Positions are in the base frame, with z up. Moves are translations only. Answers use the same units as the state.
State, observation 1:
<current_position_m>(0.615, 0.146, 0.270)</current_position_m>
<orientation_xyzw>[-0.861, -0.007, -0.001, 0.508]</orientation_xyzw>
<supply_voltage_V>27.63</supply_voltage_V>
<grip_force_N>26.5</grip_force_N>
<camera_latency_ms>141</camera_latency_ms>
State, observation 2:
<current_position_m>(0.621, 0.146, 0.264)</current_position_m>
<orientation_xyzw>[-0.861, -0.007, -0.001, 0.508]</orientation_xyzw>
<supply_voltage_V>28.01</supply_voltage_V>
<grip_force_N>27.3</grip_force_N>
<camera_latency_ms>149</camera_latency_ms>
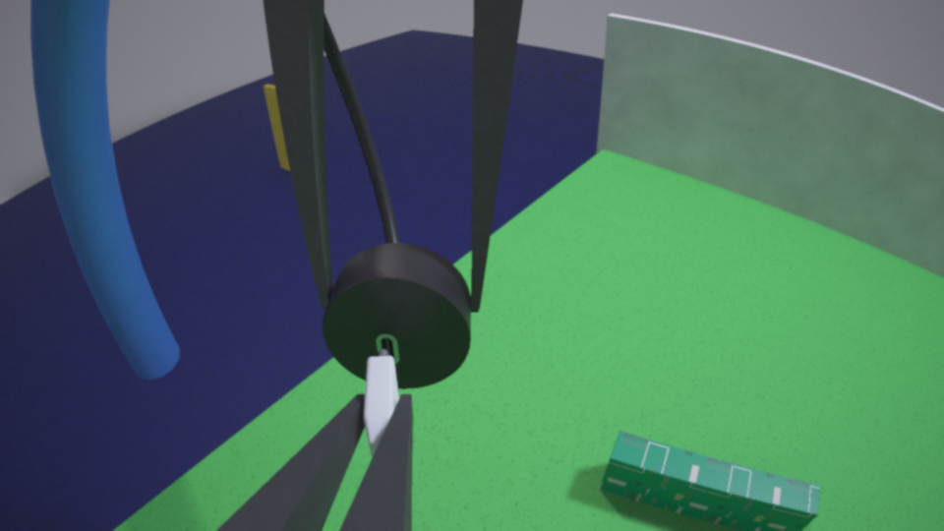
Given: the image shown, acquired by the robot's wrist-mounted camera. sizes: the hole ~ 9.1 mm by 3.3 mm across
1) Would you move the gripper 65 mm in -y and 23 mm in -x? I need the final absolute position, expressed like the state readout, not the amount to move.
(0.598, 0.081, 0.264)
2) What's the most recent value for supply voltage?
28.01 V
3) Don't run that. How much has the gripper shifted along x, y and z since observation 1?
(0.006, 0.000, -0.006)
